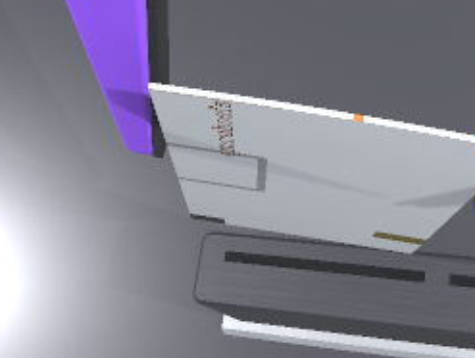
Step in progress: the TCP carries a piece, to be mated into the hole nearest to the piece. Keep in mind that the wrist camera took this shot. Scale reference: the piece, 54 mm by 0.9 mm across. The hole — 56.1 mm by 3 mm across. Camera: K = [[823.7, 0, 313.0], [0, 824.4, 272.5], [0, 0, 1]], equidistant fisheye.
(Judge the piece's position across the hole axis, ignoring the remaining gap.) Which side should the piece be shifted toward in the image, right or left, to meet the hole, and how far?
Left, 1 mm
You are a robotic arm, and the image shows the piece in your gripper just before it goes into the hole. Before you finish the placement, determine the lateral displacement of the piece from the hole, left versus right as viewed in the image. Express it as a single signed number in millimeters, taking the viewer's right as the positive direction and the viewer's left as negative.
+1 mm
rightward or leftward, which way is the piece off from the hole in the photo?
rightward
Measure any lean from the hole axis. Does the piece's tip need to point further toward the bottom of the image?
Yes
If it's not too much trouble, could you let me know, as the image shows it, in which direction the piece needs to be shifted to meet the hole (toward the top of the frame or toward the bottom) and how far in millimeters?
Toward the bottom of the frame, 3 mm
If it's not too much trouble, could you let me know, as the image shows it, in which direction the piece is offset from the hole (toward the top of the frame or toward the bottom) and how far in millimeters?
Toward the top of the frame, 3 mm
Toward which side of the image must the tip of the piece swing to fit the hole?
Right
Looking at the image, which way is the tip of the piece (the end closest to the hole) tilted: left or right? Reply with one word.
left
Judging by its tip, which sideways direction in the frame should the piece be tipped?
Right
